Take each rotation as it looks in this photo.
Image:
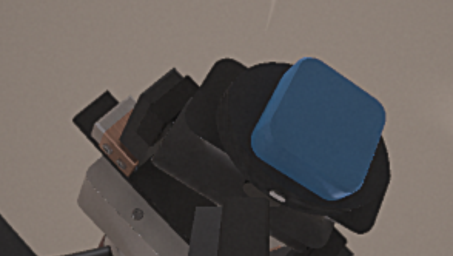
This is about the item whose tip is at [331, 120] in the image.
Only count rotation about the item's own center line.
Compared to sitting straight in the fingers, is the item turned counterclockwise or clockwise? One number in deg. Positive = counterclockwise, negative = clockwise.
15
